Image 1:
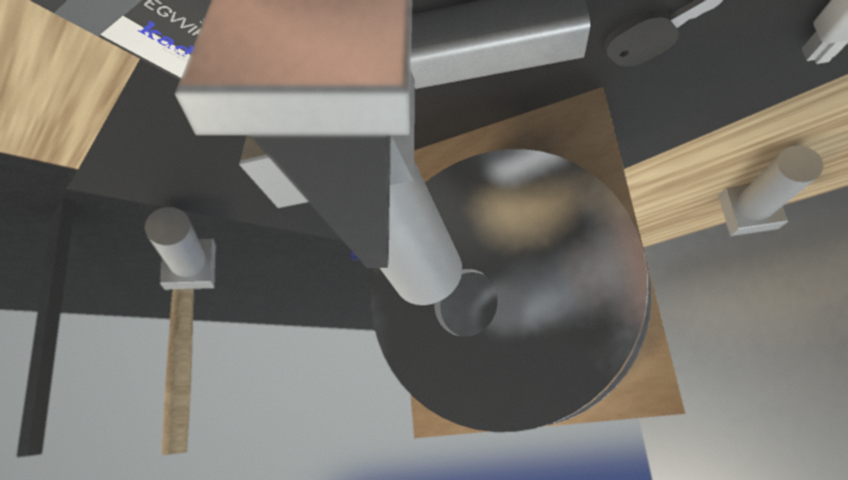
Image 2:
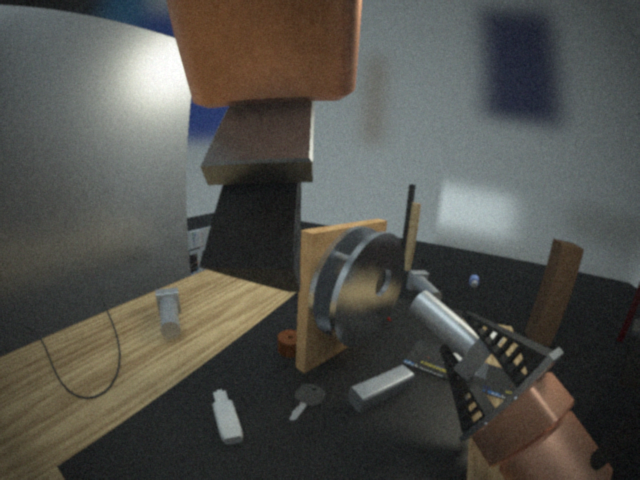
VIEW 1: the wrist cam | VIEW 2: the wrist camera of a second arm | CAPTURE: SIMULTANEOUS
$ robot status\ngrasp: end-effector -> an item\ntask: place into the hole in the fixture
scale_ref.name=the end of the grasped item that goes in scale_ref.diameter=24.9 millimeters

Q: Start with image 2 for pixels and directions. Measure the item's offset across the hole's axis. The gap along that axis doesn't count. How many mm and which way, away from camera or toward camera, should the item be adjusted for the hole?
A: 1 mm away from the camera.

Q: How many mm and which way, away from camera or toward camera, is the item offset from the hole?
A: 1 mm toward the camera.

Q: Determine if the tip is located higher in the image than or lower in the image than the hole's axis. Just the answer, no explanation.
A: Lower

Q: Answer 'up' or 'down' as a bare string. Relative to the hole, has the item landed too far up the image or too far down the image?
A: down

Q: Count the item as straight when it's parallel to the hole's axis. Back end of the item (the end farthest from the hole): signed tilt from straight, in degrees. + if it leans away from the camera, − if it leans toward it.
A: -2°

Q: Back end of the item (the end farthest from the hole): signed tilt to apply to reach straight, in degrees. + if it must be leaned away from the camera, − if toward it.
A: 2°

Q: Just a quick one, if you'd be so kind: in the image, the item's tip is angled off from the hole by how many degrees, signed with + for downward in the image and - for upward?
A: -18°

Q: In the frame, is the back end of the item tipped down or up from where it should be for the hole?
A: down
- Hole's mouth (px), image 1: (465, 302)
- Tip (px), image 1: (427, 272)
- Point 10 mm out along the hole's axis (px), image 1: (456, 298)
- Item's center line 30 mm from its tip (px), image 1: (399, 225)
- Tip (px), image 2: (418, 301)
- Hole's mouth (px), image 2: (383, 282)
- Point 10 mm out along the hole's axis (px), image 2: (391, 285)
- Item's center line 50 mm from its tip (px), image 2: (458, 335)
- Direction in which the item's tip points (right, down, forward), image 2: [-0.54, -0.50, 0.68]
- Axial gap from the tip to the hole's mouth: 43 mm
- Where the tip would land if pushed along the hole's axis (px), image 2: (381, 286)
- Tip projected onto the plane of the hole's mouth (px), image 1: (471, 293)

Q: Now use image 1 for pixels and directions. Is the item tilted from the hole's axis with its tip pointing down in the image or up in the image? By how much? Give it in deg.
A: Down, 18°
